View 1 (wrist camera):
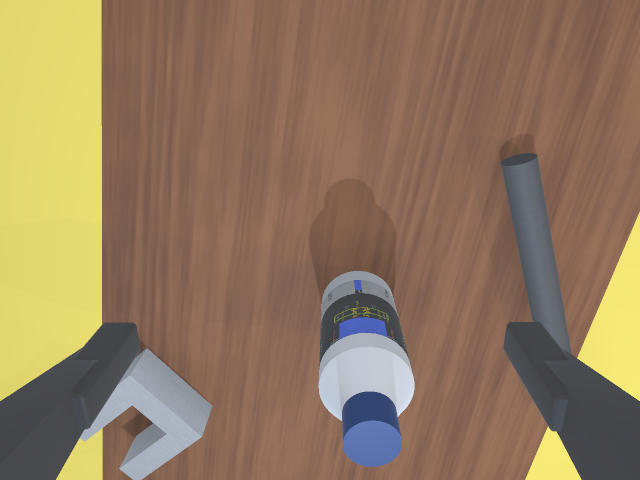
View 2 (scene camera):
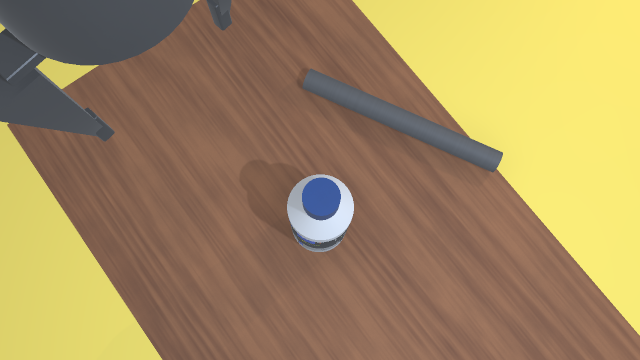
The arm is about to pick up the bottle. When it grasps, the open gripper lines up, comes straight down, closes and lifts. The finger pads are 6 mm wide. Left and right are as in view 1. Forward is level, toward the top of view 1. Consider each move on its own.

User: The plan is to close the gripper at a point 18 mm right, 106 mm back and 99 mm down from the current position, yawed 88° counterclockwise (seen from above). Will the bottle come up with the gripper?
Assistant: Yes.

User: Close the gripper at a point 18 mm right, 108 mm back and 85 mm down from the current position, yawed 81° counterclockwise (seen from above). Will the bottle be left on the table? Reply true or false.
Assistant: false

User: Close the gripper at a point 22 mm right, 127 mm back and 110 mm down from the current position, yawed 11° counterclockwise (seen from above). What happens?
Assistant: It slips out as the fingers close.
